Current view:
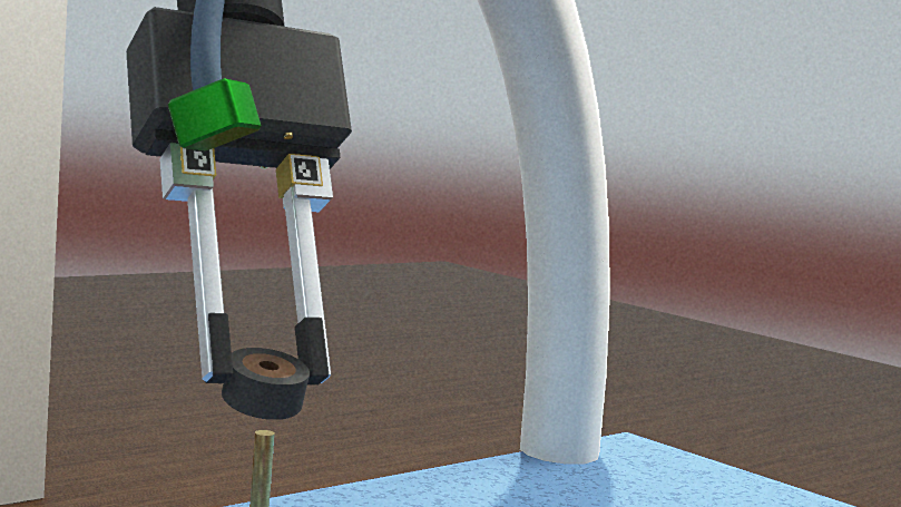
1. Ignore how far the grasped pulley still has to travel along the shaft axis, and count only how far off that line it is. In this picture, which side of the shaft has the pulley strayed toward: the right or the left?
It has strayed toward the left.

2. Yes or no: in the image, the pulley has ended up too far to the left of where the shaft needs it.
Yes

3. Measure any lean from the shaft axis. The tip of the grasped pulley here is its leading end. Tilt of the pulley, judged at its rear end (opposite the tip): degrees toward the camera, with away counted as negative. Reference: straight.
11°

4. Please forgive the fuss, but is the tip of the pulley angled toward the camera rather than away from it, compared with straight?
No

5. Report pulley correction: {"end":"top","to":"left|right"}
{"end":"top","to":"left"}

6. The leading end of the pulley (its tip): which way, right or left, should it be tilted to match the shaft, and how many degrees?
Right, 7°

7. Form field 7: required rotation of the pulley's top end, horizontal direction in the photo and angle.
Left, 7°
